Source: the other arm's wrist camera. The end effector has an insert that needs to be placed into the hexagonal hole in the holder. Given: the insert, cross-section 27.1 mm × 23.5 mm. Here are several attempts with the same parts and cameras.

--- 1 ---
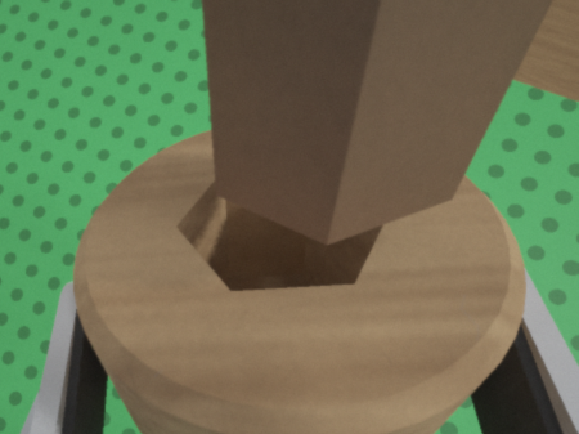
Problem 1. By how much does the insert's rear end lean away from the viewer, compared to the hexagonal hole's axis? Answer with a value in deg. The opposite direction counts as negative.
-2
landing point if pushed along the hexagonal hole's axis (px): (316, 216)

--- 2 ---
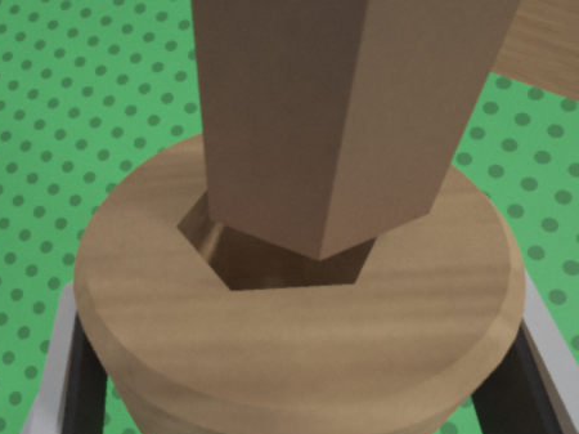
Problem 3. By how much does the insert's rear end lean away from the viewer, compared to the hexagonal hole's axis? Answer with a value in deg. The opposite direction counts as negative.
0
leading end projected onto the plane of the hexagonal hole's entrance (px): (305, 213)

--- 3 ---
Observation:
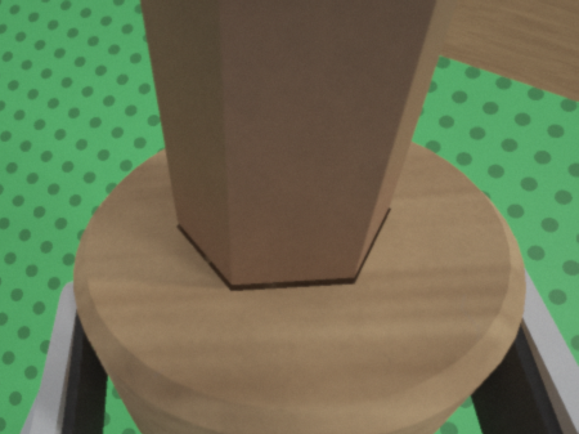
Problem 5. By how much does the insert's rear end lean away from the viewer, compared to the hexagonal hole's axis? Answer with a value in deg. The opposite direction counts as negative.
0
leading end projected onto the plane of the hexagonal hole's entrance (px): (279, 218)

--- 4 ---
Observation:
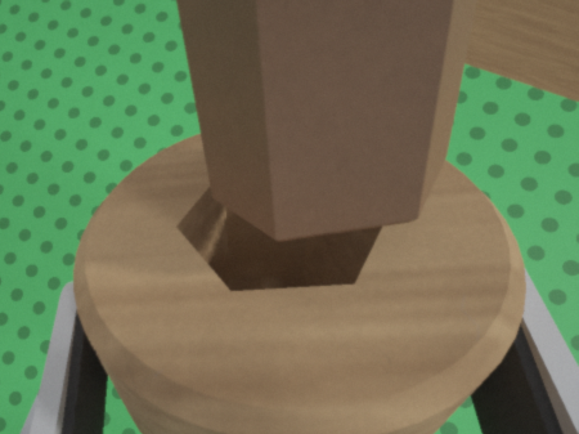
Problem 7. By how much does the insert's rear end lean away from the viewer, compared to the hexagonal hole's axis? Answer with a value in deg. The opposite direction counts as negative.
9
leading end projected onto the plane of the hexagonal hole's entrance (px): (318, 212)

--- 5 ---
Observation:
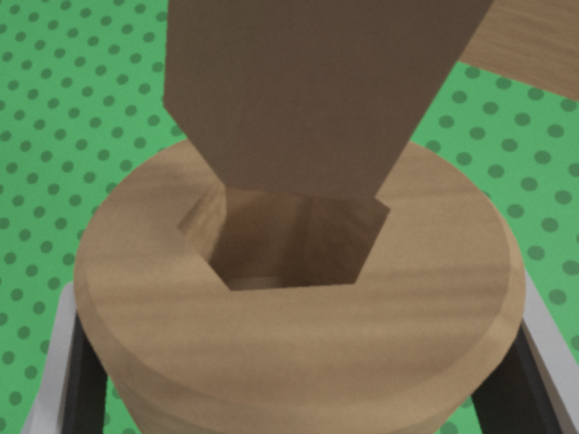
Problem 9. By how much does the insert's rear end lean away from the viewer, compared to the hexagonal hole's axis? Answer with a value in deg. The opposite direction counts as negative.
-2
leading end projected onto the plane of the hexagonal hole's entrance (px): (279, 218)

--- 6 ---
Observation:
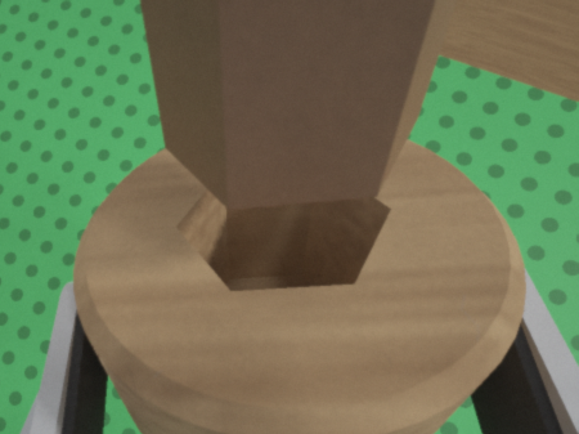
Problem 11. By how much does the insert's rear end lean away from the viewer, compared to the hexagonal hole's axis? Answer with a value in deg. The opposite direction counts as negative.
0
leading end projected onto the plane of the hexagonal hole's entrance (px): (279, 217)

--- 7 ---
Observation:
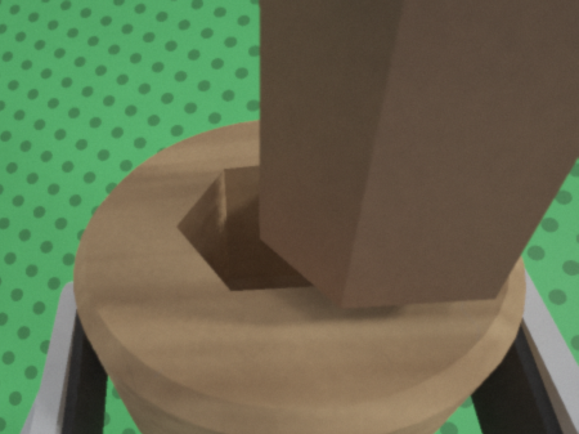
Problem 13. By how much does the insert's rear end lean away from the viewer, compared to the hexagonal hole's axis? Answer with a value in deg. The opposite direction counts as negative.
4
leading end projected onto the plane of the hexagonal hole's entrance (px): (375, 249)

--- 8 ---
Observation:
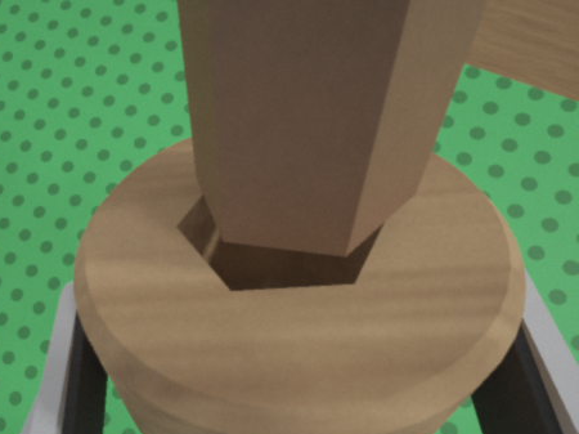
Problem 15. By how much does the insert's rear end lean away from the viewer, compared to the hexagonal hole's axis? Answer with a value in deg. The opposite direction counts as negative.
1
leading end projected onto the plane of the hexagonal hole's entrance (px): (295, 207)
